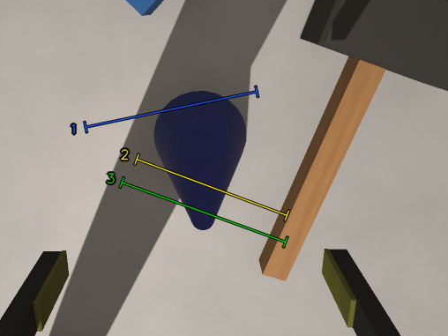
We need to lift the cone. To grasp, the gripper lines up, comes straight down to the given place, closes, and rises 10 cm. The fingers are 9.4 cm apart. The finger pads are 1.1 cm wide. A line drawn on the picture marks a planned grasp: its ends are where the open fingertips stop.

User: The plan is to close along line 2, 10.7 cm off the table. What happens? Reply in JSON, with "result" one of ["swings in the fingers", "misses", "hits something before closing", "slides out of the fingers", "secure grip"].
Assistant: {"result": "secure grip"}
